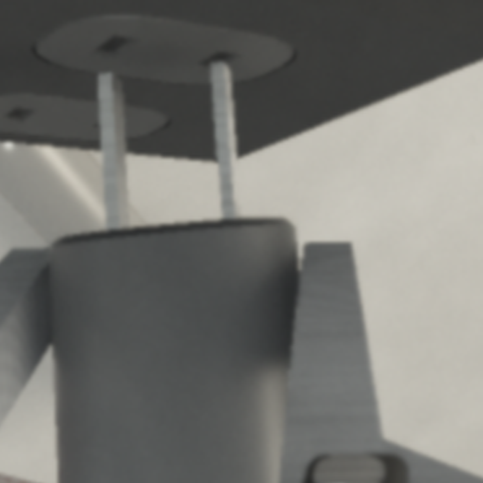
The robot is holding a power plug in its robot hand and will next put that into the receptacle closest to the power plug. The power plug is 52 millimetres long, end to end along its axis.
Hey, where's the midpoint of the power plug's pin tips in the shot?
[165, 69]

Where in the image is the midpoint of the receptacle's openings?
[166, 54]

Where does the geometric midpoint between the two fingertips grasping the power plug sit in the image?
[183, 284]

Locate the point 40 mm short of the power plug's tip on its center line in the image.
[187, 432]

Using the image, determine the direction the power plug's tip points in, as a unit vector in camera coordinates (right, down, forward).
[-0.10, -0.97, 0.21]

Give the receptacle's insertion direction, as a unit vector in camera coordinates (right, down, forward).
[-0.02, -0.95, 0.31]

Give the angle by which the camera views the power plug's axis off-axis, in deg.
79 degrees

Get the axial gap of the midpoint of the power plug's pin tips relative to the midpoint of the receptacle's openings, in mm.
1.8 mm

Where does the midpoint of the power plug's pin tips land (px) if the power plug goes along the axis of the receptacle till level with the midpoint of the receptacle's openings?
[165, 54]

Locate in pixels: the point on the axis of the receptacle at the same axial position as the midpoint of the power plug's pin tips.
[166, 69]

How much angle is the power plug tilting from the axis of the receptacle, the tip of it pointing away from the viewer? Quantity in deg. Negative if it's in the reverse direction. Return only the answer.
-5

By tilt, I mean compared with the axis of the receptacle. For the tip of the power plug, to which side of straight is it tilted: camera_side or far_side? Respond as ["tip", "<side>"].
["tip", "camera_side"]

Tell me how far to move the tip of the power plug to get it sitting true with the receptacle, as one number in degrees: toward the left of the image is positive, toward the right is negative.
-5°

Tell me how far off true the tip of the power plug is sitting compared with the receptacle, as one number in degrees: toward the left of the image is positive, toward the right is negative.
5°

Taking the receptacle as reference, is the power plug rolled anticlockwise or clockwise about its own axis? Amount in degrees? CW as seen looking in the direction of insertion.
Anticlockwise, 32 degrees

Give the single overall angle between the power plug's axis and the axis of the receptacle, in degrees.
7 degrees
